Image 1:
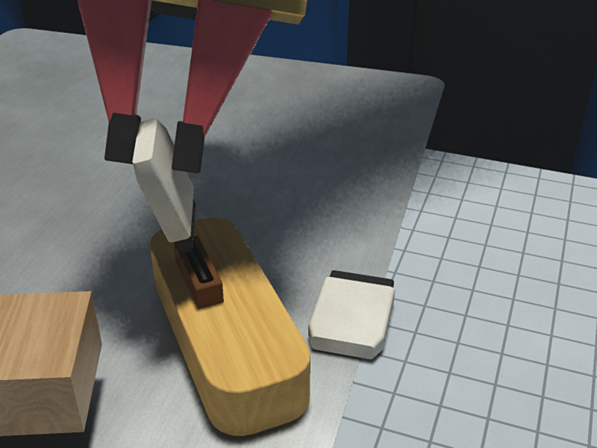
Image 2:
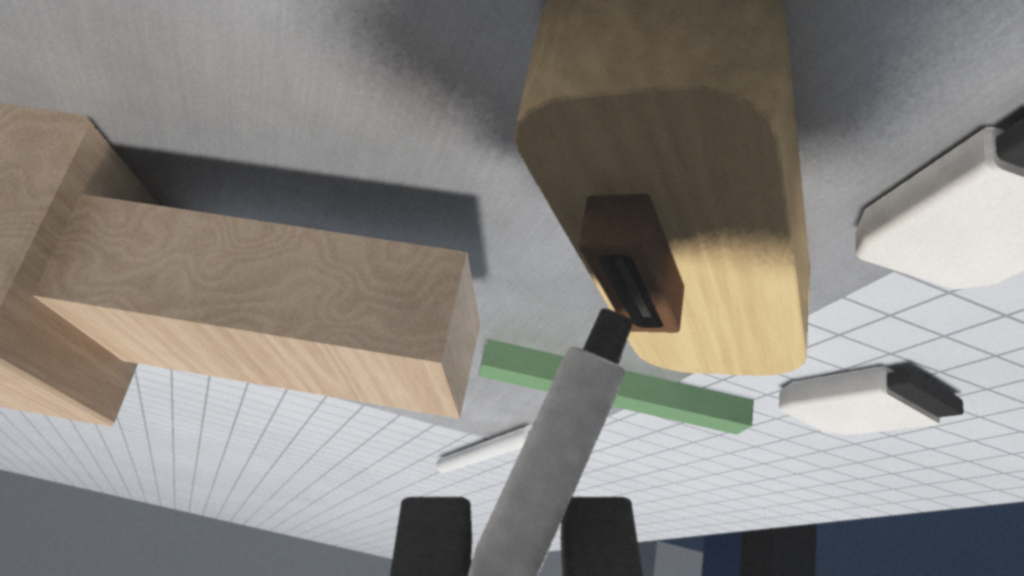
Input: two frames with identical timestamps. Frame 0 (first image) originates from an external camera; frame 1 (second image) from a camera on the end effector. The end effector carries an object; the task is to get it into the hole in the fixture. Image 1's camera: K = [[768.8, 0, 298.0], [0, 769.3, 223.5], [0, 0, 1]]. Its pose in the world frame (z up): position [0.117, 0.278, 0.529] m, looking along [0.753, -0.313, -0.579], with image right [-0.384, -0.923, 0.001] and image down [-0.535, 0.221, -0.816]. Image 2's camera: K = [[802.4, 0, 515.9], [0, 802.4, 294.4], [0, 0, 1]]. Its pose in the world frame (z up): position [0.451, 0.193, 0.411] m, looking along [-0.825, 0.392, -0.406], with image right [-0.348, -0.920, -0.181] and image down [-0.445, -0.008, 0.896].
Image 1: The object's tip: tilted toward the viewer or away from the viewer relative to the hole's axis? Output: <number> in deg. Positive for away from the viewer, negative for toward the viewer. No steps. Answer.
5
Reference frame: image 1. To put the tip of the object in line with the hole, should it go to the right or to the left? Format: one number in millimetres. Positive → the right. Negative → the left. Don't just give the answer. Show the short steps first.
Tip at (188, 227), hole at (196, 260)
Gap along the axis ≈ 10.6 mm
Pushed straight in, it lands at (190, 250)
Its miss has a component of 5.1 px to the left
Scale that way ≈ 2.72 px/mm
Offset = 5.1 / 2.72 = 1.9 mm
Answer: 1.9
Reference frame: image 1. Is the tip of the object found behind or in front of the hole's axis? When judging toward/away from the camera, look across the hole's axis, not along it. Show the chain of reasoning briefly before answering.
Image 1: tip at (188, 227), hole at (196, 260)
Image 2: tip at (611, 336), hole at (633, 294)
Let g be the gap along the axis, d the offset away from image 1's camera, and s the offset to the right in image 1
s ≈ -1.9 mm
In image 1 it looks 12.5 mm out along the axis: 0.79 g + 0.61 d = 12.5
In image 2 it looks 6.8 mm out along the axis: 0.9 g - 0.43 d - 0.03 s = 6.8
Solving: g = 10.7 mm, d = 6.7 mm
Answer: Behind
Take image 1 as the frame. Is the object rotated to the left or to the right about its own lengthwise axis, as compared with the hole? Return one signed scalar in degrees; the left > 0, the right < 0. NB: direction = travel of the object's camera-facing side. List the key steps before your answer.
Across its tip, its midline runs from (182, 228) to (194, 226)
Matched to the hole, that would run from (182, 230) to (194, 224)
So it's rolled about 20° to the left
Answer: 20
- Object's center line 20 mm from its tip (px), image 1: (168, 187)
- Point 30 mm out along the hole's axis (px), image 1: (190, 192)
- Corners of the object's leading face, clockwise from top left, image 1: (184, 205), (196, 202), (193, 251), (180, 253)
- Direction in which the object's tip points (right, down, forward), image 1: [0.25, 0.71, 0.66]
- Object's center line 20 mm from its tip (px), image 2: (556, 459)
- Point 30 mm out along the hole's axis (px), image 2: (608, 476)
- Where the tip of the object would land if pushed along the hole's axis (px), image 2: (620, 274)
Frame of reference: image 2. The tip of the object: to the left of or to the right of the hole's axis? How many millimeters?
2.4 mm left
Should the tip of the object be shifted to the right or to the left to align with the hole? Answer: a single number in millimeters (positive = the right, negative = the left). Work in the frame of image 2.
2.4
